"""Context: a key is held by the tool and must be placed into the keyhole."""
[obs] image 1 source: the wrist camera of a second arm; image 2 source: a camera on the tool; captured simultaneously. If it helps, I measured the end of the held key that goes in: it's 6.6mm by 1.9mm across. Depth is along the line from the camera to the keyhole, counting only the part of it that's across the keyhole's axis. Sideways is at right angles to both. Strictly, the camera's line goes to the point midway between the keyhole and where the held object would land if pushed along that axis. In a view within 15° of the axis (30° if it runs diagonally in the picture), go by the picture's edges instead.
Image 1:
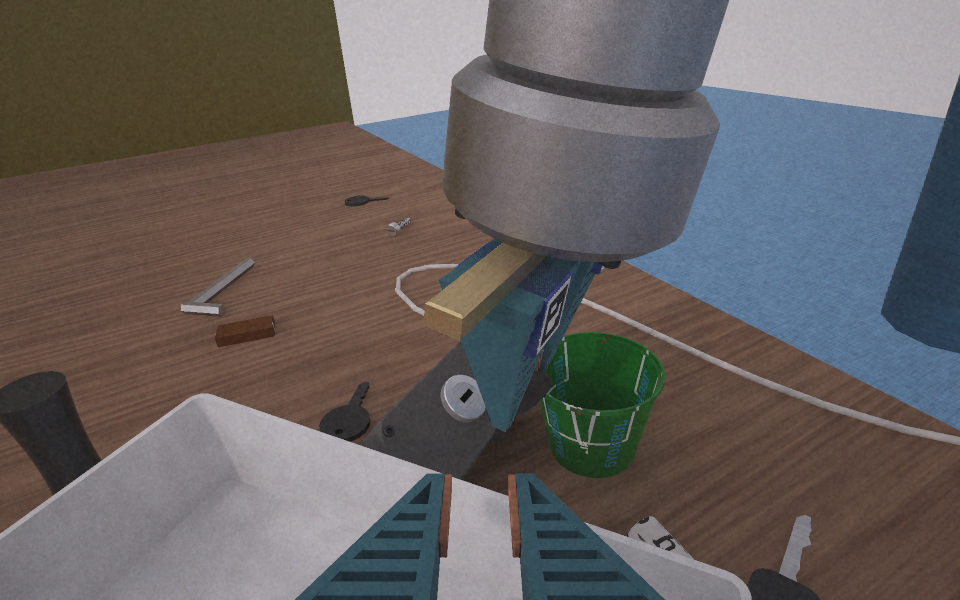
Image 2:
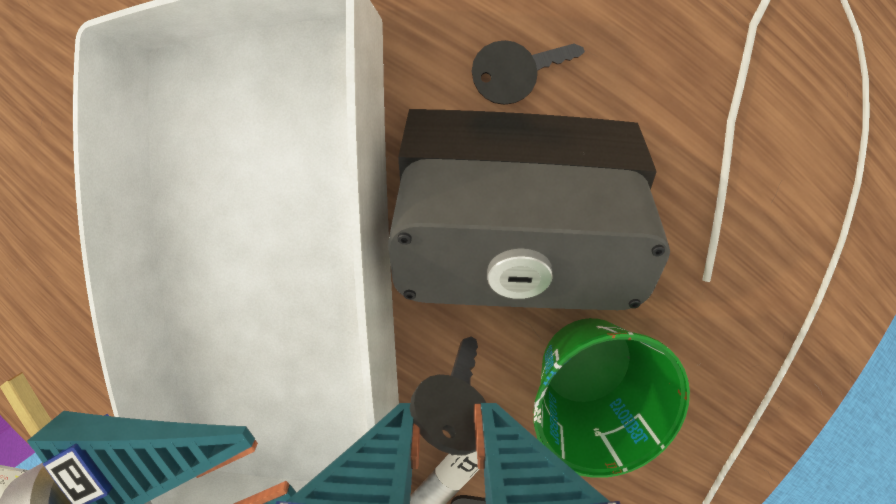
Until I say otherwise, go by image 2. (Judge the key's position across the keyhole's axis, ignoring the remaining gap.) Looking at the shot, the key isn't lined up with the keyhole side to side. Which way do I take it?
Right
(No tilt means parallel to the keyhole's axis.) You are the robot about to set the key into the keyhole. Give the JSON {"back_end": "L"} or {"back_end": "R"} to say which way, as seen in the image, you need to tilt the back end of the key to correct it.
{"back_end": "R"}
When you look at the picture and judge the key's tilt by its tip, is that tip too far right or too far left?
The tip is too far right.
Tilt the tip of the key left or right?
Left
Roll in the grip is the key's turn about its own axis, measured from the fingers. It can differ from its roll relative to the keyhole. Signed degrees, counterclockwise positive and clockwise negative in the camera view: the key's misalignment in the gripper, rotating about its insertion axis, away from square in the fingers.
-28°
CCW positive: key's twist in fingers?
-28°
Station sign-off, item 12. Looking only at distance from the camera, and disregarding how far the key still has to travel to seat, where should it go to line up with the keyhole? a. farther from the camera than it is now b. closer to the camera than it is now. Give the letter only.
b
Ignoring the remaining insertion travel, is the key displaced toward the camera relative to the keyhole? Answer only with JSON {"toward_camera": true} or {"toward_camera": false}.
{"toward_camera": false}
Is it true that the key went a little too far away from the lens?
Yes
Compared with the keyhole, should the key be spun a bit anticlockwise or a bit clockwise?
anticlockwise
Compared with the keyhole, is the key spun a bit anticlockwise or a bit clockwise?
clockwise
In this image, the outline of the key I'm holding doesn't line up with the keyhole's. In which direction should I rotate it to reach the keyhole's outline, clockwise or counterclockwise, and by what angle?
Counterclockwise, 26°.
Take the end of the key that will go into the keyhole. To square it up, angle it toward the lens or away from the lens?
Toward the lens
